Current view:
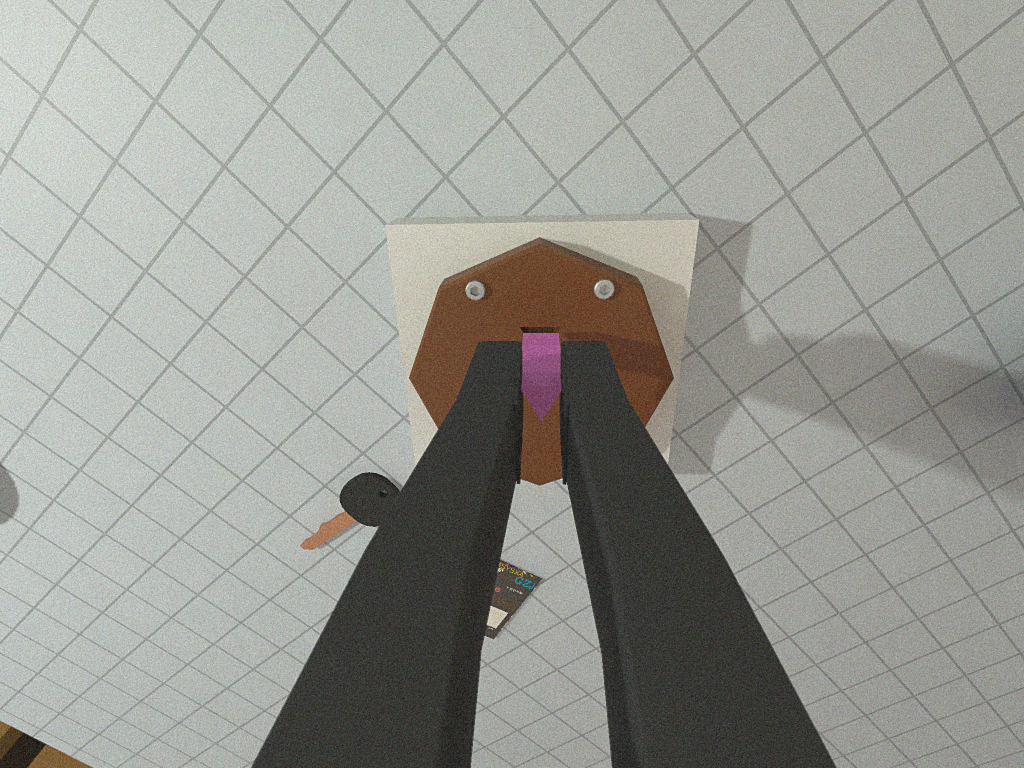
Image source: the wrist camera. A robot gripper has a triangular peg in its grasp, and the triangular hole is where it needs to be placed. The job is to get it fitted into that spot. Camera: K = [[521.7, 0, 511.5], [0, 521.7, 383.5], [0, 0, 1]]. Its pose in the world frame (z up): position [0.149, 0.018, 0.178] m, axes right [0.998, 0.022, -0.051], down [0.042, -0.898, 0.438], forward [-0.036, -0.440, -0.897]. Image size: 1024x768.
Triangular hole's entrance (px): [540, 338]
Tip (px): [540, 342]
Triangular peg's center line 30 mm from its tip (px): [541, 387]
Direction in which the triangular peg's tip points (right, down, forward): [0.05, -0.44, 0.90]
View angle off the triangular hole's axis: 21°
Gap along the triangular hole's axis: 8.3 mm
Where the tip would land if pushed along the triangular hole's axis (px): [541, 332]
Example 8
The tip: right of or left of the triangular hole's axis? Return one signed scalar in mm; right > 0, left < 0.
0.2
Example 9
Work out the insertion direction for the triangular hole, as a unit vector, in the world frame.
[0.00, 0.00, -1.00]
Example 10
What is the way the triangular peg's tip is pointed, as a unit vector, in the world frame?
[0.00, 0.00, -1.00]
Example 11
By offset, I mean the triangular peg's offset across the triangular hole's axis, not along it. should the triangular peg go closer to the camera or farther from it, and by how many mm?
farther from the camera, 1.9 mm
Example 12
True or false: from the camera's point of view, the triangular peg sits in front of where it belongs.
True
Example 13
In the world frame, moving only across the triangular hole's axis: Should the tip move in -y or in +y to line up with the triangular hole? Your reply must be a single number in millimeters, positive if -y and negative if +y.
1.9
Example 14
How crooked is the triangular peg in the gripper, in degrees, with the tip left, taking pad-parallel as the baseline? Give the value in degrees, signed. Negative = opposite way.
0
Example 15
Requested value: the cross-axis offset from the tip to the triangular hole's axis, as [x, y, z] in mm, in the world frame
[-0.1, -1.9, 0.0]
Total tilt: 0°
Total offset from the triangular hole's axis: 1.9 mm
